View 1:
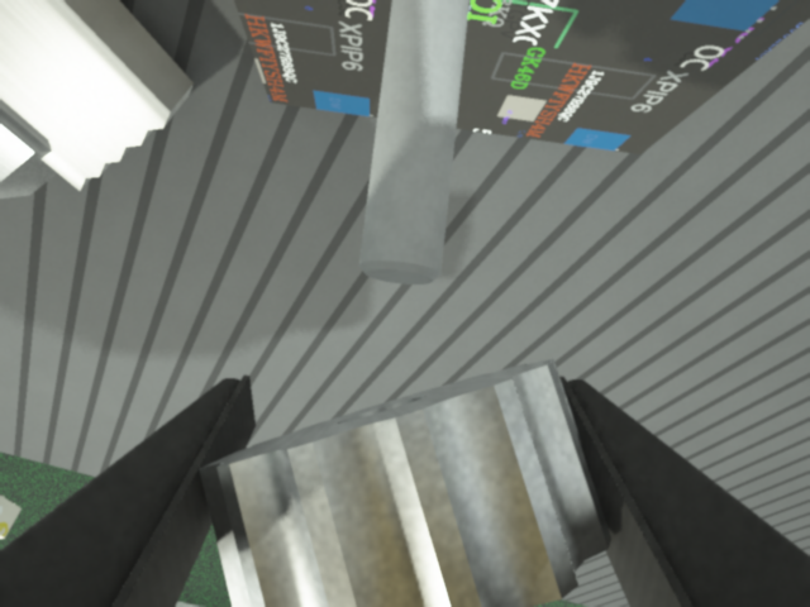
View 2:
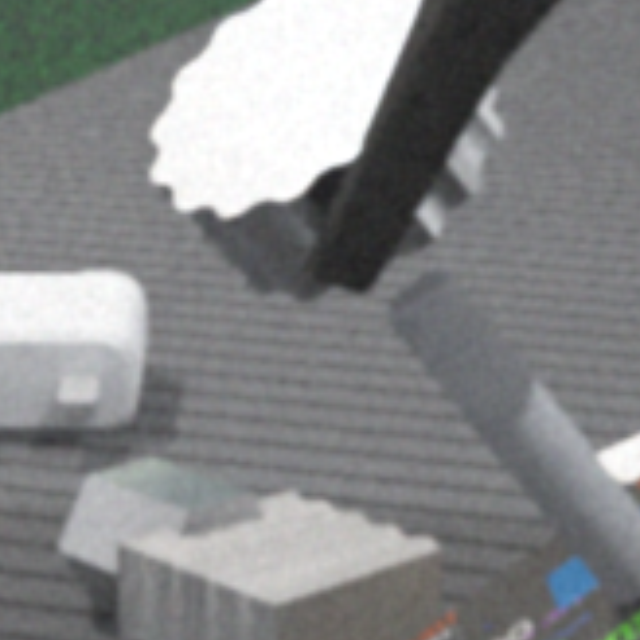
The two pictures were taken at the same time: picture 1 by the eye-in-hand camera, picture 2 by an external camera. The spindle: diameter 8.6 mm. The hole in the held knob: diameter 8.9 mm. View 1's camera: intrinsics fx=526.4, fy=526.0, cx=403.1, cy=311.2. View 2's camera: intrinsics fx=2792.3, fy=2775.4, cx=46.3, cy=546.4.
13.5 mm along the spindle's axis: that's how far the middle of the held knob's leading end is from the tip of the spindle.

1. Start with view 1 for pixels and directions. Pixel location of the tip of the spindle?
(399, 277)
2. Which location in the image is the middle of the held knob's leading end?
(382, 409)
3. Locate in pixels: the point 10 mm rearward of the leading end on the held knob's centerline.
(412, 513)
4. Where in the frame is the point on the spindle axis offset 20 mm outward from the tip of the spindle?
(376, 473)
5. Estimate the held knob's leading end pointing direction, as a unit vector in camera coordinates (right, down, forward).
[-0.29, -0.95, 0.12]
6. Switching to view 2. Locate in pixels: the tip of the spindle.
(415, 290)
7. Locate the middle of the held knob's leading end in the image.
(360, 176)
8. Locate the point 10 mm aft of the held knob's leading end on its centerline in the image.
(310, 114)
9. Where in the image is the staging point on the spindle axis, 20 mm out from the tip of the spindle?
(299, 146)
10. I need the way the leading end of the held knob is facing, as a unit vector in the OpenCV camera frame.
[0.58, 0.55, 0.60]
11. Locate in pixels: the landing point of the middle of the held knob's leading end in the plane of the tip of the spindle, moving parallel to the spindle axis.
(437, 273)
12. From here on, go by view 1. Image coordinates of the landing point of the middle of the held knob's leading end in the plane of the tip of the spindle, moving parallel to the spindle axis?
(398, 271)
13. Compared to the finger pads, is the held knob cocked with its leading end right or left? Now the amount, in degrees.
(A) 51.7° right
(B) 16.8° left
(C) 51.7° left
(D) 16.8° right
B
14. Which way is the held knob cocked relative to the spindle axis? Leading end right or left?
left
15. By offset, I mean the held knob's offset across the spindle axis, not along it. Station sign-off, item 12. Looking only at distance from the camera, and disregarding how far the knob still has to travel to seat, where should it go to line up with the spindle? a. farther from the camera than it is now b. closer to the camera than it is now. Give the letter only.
a
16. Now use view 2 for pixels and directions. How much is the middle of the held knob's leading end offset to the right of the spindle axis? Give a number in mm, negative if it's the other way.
3.0
